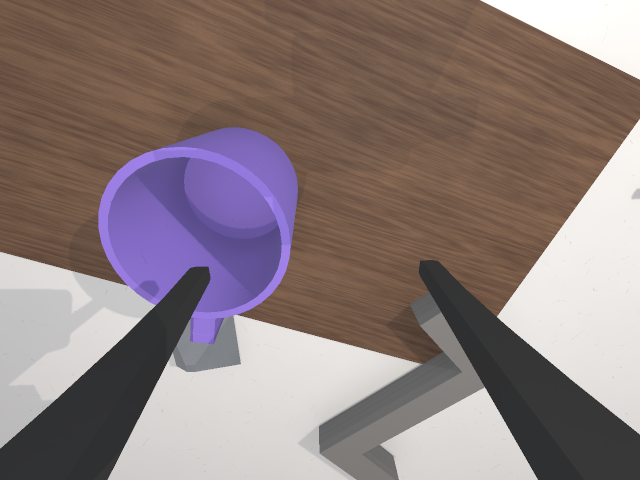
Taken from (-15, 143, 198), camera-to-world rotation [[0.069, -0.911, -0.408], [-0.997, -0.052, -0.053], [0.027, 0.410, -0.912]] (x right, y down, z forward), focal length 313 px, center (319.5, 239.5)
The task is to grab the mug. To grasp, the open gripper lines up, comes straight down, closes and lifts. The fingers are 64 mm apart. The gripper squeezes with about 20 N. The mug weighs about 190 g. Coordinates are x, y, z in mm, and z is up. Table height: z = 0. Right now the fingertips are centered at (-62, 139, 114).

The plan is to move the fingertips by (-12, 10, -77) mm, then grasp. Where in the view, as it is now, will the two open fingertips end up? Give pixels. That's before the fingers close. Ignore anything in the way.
(234, 218) and (352, 215)

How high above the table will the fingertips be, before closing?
37 mm

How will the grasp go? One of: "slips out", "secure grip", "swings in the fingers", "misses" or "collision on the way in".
secure grip

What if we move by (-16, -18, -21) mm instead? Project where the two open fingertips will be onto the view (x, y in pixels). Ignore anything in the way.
(275, 284) and (439, 279)

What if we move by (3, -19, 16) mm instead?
(267, 296) and (513, 289)

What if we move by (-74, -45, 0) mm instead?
(334, 435) and (490, 429)

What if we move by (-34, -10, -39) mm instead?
(261, 295) and (398, 291)
